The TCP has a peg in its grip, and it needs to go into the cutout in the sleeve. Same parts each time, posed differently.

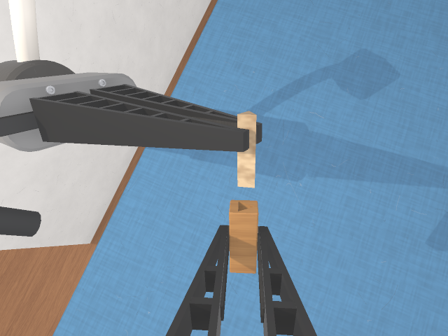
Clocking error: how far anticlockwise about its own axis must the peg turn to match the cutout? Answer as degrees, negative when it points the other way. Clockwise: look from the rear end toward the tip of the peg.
38
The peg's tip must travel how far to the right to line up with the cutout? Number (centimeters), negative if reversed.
-0.12
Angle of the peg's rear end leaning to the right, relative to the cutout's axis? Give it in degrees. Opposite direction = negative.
0
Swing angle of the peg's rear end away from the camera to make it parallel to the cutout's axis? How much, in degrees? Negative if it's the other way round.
0
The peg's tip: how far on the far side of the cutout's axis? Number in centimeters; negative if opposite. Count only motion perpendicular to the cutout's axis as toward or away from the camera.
0.09
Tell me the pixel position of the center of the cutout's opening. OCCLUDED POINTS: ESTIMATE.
(243, 206)
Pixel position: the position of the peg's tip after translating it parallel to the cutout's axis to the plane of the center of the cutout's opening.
(246, 205)

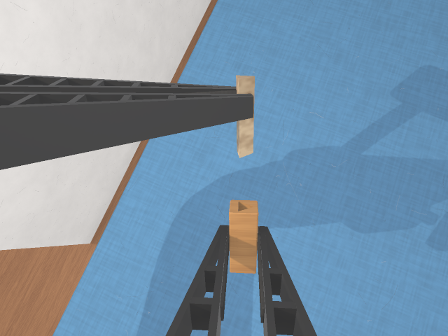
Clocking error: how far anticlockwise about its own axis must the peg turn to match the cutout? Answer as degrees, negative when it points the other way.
-10
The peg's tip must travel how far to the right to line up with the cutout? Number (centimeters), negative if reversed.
0.06
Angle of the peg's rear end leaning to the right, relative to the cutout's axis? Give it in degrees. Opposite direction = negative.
-1
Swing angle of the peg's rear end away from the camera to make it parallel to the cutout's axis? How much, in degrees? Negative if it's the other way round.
5
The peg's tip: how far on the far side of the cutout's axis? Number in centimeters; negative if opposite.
0.28
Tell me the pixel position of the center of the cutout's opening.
(243, 206)
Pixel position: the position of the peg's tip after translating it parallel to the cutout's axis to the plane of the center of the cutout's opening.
(242, 203)
